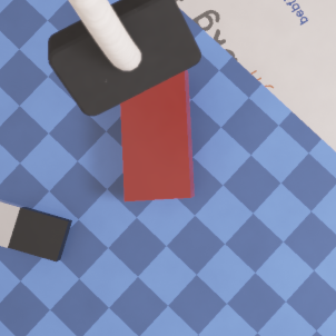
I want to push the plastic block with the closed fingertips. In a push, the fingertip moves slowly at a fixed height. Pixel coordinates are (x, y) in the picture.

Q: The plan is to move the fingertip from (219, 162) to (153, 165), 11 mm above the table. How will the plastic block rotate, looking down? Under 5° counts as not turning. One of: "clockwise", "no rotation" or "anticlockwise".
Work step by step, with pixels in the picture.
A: In the picture, it goes mostly left.
The center of mass is at (157, 133).
The push's line passes below the center of mass.
Pushing left, below the center of mass, turns it clockwise.
Answer: clockwise
